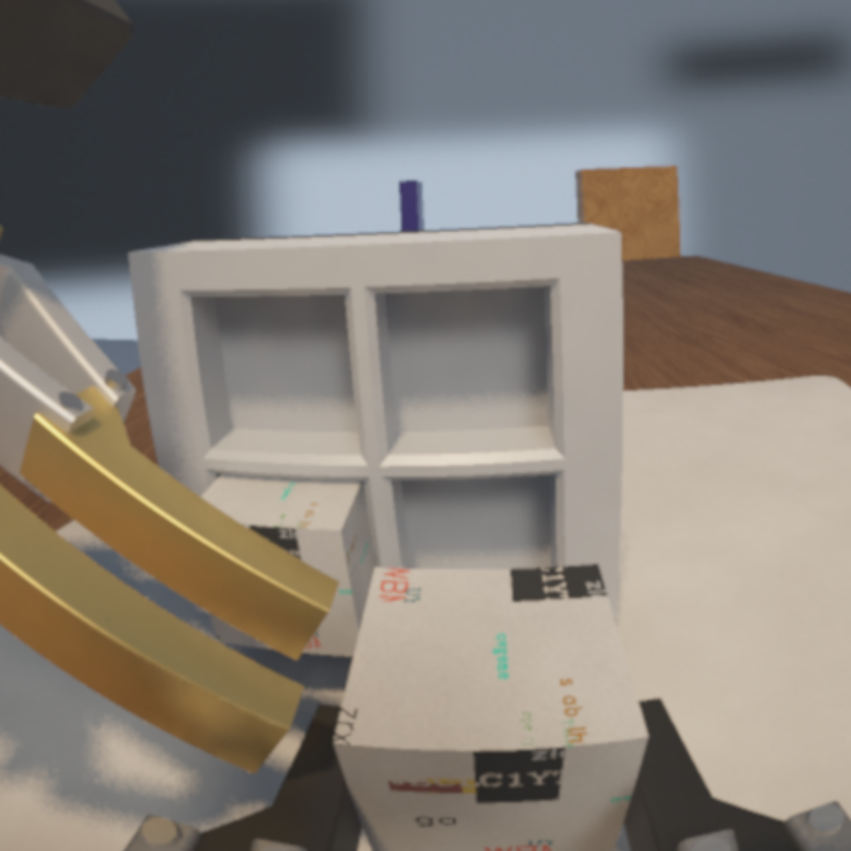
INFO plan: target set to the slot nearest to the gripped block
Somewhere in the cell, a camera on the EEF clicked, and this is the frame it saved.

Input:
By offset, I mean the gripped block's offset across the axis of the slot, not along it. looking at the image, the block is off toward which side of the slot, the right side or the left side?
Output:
the right side

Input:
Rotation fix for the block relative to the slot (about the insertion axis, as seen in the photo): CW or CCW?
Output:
CCW

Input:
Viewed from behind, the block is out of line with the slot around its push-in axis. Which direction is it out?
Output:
Clockwise

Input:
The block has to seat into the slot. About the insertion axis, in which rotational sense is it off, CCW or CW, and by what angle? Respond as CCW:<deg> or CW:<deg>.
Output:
CW:2

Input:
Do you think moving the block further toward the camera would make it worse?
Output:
Yes

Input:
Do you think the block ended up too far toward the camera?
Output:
Yes

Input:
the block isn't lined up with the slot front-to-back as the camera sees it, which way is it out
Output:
forward, toward the camera

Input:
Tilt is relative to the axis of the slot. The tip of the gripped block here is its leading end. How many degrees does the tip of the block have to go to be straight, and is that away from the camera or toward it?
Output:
4°, away from the camera

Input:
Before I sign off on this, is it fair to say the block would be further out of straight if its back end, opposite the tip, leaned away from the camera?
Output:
Yes

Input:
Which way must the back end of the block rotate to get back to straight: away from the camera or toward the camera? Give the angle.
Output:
Toward the camera, 4°
